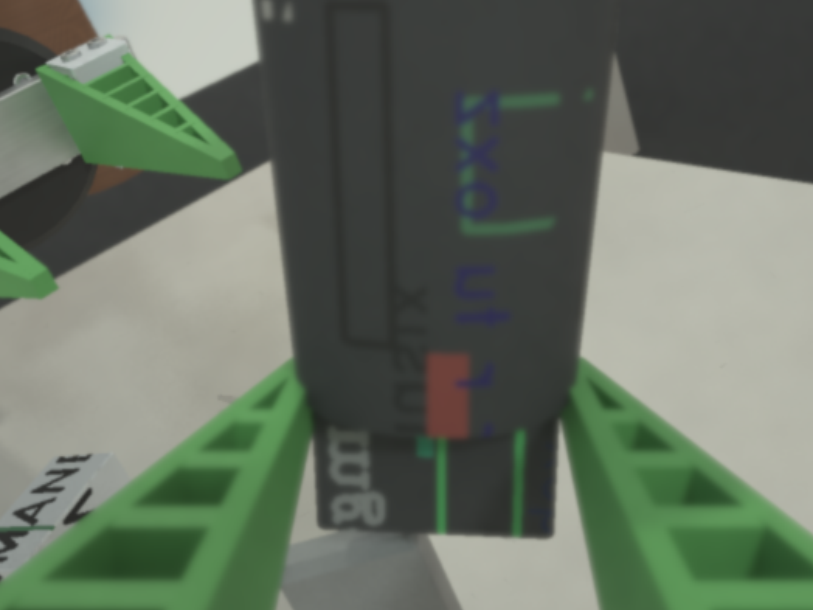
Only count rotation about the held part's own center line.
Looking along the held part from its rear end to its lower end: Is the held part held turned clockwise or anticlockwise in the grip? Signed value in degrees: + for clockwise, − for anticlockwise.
+4

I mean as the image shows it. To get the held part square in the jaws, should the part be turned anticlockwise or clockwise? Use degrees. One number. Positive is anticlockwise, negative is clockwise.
+4
